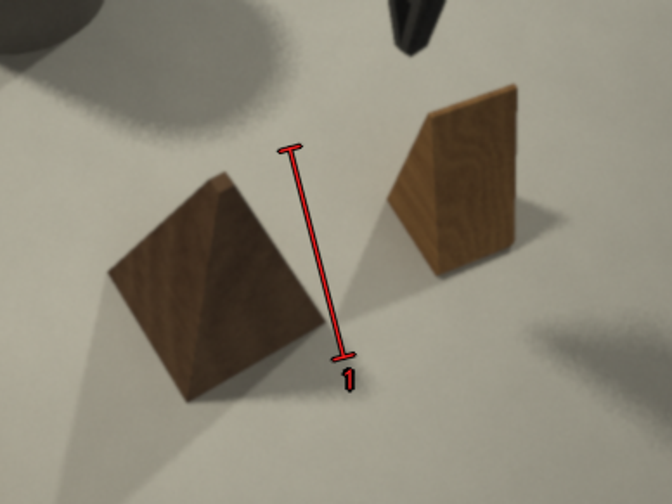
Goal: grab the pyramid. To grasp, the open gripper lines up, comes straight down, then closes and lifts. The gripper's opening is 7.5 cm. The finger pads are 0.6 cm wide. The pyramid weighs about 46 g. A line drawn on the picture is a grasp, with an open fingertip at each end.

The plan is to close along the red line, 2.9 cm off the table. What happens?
The fingers miss it, and close on air.
